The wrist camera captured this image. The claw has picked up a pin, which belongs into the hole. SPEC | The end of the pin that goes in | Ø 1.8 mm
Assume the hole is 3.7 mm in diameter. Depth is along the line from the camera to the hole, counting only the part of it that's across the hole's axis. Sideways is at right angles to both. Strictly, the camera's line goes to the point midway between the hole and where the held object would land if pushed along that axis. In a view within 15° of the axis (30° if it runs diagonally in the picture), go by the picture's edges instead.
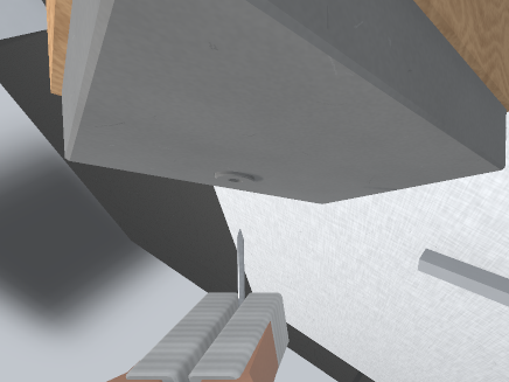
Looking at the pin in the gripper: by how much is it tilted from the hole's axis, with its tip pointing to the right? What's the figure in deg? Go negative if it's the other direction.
0.0

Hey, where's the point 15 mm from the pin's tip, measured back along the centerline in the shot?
[241, 282]

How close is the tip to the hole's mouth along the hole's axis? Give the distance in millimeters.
13.4 mm

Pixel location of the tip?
[240, 229]

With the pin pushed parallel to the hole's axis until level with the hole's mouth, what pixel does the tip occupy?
[239, 180]

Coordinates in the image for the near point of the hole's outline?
[235, 178]

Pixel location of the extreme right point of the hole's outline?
[242, 181]

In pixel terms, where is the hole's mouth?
[235, 180]

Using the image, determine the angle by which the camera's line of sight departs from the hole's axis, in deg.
76.8
